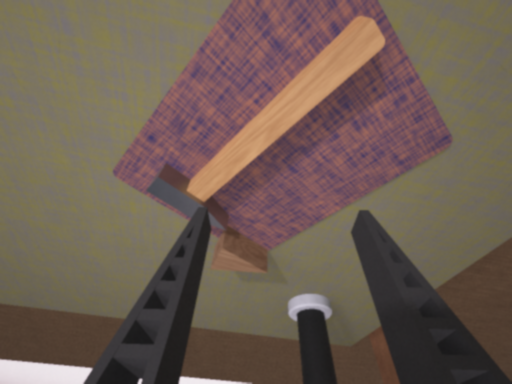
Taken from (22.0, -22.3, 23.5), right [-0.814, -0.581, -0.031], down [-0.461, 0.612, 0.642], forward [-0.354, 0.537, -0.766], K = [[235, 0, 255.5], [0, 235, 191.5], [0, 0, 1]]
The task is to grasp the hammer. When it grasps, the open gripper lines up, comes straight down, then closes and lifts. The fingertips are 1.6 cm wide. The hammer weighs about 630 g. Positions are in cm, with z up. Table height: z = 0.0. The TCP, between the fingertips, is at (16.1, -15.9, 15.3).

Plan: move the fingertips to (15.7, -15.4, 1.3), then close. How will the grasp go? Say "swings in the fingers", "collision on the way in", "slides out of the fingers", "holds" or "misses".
swings in the fingers
